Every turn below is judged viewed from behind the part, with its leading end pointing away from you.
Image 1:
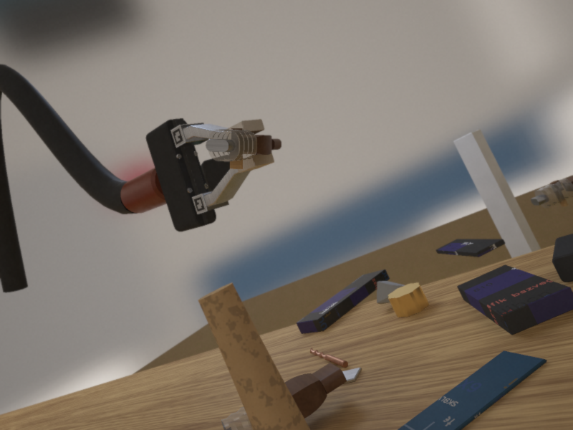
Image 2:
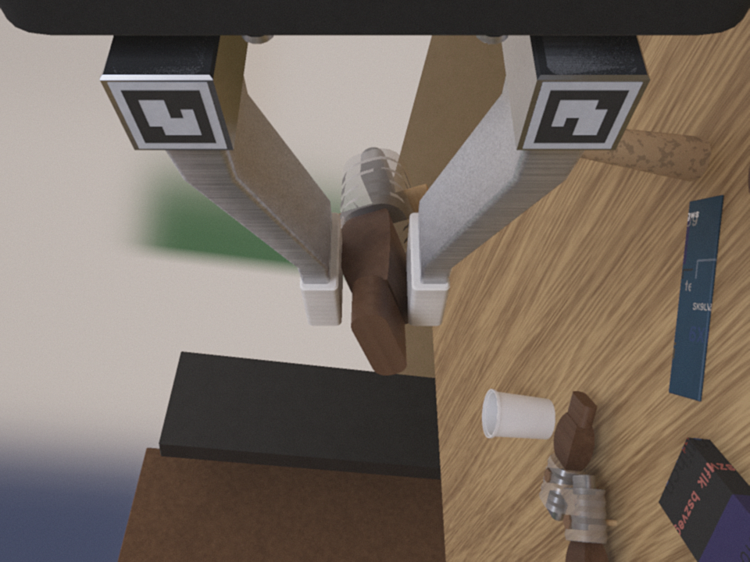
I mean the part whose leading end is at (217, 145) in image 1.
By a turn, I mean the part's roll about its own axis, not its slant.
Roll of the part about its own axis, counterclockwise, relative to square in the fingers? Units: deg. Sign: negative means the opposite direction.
19.3
